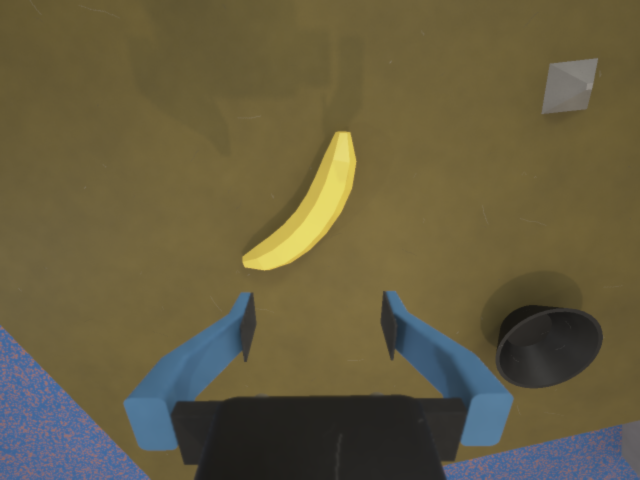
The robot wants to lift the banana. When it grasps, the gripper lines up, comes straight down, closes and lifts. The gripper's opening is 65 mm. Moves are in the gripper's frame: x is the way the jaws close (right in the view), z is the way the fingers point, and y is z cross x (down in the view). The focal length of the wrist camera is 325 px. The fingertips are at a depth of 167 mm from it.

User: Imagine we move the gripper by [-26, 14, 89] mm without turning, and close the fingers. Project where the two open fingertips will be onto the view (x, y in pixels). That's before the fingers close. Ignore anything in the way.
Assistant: [243, 254] and [326, 253]

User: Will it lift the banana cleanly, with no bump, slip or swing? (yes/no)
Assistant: no
